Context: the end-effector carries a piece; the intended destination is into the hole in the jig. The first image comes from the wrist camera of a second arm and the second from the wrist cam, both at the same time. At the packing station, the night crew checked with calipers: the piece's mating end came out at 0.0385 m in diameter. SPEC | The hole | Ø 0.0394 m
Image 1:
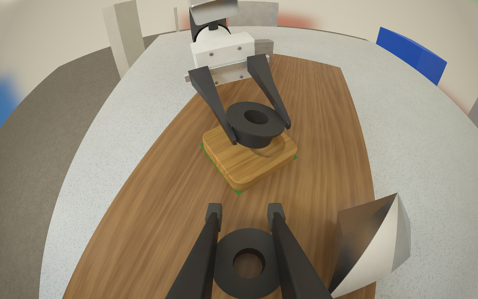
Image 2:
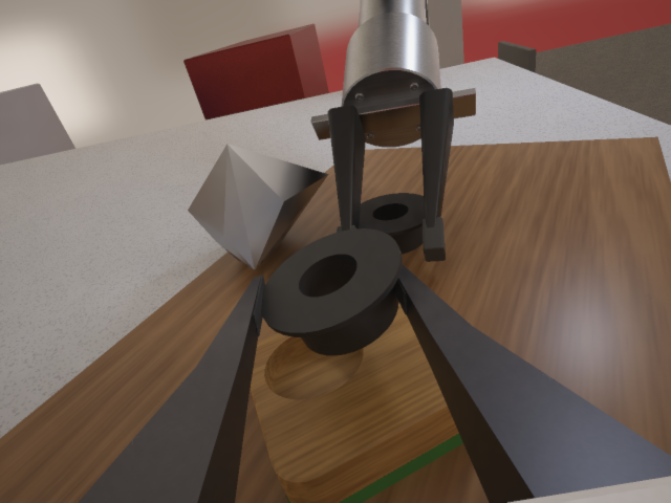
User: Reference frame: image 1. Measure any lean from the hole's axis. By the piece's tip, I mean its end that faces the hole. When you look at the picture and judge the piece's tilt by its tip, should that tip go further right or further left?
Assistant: The tip should go further right.

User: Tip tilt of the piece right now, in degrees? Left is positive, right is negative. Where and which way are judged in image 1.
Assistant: +6°

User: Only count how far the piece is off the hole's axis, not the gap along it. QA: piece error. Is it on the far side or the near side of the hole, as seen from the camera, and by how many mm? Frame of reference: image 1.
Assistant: Near side, 8.8 mm

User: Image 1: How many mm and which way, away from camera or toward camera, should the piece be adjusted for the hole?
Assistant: 8.8 mm away from the camera.

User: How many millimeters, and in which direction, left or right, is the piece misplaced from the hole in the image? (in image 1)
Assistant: 15.3 mm, left

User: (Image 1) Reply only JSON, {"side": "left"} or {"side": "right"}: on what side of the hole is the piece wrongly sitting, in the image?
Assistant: {"side": "left"}

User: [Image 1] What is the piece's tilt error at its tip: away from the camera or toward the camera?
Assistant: The tip is off by 9° toward the camera.
